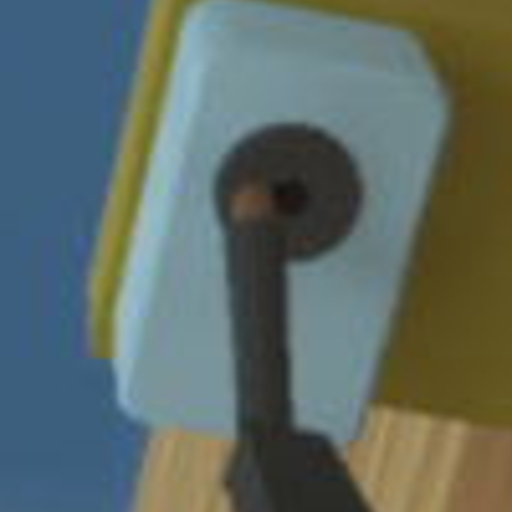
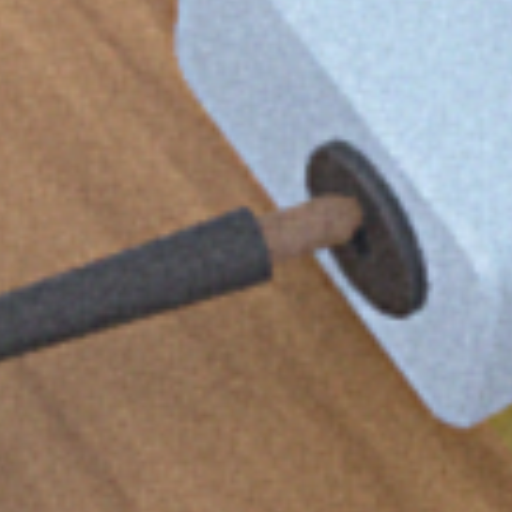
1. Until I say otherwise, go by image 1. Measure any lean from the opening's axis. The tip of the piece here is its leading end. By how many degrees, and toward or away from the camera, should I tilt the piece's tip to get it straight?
8 degrees, away from the camera.

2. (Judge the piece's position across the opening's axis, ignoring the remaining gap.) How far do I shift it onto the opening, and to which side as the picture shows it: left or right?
4.0 mm to the right

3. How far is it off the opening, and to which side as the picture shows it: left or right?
4.0 mm to the left

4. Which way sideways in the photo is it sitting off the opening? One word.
left

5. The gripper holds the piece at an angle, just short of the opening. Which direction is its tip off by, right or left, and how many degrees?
Right, 5 degrees

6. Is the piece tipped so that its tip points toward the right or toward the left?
Its tip points toward the right.

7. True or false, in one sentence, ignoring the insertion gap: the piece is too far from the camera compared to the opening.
False, it is not too far from the camera.

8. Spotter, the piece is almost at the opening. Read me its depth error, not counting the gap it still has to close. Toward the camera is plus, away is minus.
+2.0 mm

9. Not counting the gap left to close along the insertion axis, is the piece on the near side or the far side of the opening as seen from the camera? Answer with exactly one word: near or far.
near
